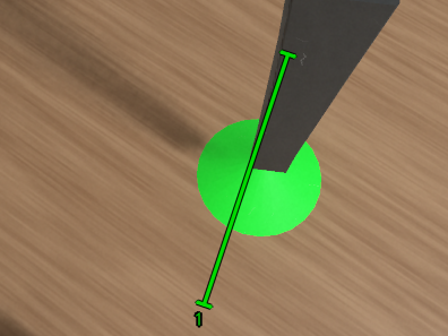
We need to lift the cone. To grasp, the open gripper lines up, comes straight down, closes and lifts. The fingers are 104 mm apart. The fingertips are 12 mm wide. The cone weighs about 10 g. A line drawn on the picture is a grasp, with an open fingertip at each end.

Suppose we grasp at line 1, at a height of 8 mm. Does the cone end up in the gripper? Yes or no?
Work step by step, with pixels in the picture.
Open fingertips: (204, 304) and (288, 54)
Way in: clear.
The fingers overlap it by 9 mm from their tips.
They meet a corner or a slope.
That's too steep for friction to hold.
Answer: No
